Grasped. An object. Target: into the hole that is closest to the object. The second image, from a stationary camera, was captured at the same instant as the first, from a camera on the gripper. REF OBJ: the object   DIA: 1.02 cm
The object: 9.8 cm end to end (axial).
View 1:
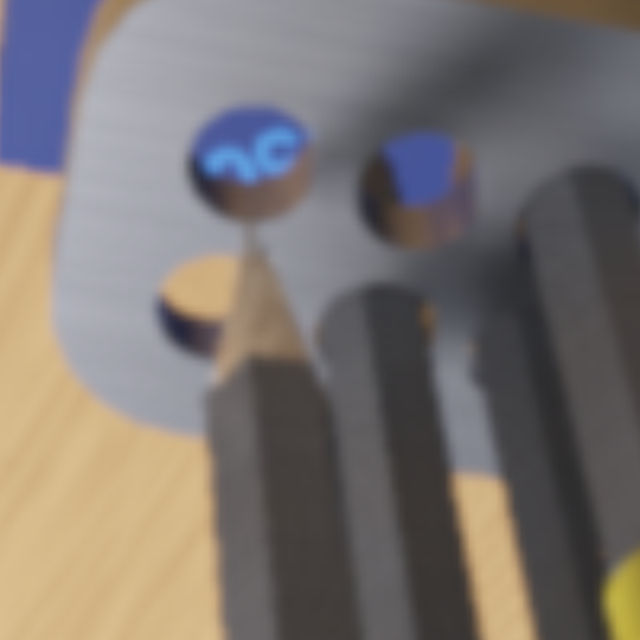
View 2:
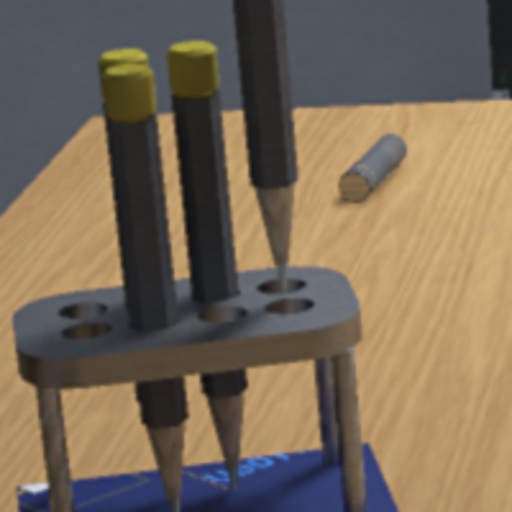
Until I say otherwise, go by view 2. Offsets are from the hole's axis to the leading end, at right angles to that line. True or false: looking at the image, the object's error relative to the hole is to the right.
False

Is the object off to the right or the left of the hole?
It's off to the left.

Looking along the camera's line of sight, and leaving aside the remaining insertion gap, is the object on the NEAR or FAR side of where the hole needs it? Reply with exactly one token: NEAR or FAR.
FAR

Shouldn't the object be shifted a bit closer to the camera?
Yes
